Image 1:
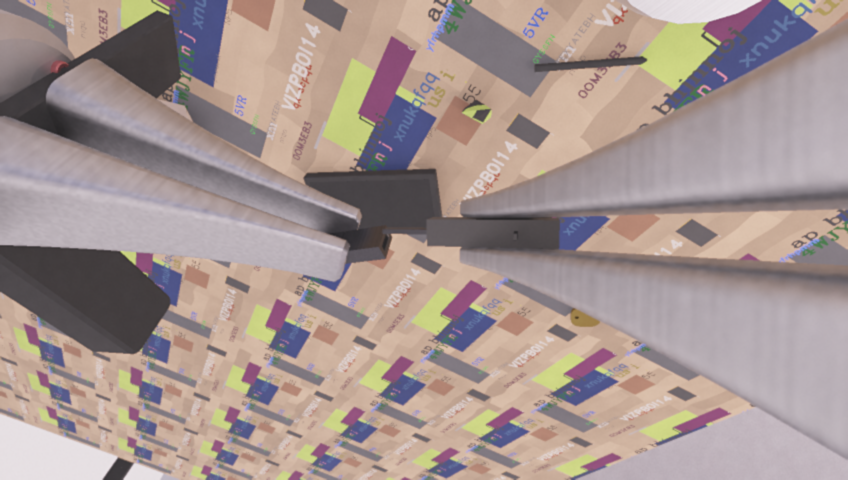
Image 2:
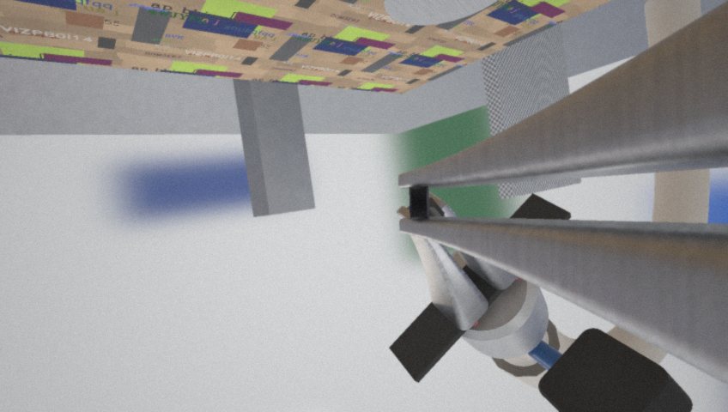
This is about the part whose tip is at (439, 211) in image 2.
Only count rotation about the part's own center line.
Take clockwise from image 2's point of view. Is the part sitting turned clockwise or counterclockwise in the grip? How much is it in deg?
7 degrees clockwise
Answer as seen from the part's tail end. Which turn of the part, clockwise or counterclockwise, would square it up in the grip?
clockwise
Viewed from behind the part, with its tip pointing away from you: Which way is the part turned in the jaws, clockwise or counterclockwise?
counterclockwise
